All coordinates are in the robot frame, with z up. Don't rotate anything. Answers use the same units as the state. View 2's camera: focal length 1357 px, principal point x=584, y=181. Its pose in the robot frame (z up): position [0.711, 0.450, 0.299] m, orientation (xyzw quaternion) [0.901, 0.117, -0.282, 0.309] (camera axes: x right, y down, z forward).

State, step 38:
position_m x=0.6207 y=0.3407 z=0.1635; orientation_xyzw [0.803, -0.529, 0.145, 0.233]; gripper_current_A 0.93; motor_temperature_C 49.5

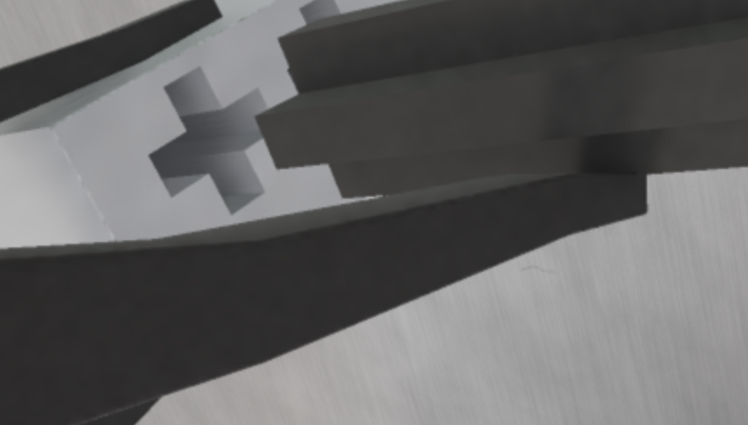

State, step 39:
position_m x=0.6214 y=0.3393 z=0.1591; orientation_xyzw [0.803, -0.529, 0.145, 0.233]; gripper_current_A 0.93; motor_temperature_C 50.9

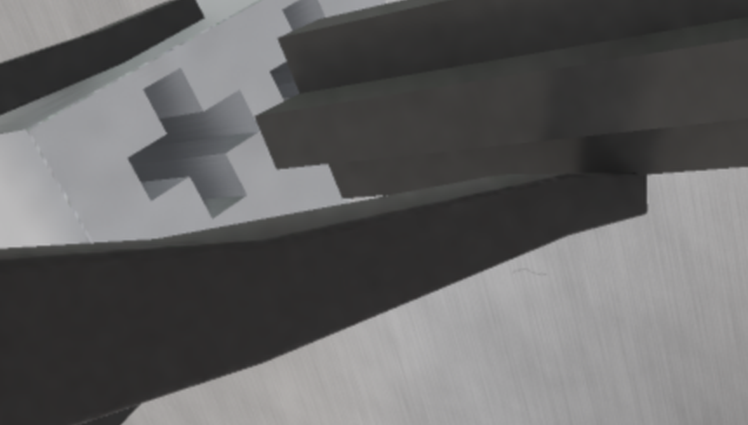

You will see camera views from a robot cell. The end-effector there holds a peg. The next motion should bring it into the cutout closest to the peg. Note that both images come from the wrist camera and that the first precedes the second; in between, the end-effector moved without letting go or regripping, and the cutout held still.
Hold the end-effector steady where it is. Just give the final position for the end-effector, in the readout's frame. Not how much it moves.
x=0.6214 y=0.3393 z=0.1591

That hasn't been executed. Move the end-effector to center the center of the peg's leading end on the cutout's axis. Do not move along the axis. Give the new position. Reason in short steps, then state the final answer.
Now at x=0.6214 y=0.3393 z=0.1591
Move by x=0.0025 y=-0.0045 z=-0.0057
x: 0.6214 + 0.0025 = 0.6239
y: 0.3393 - 0.0045 = 0.3348
z: 0.1591 - 0.0057 = 0.1534
Final answer: x=0.6239 y=0.3348 z=0.1534
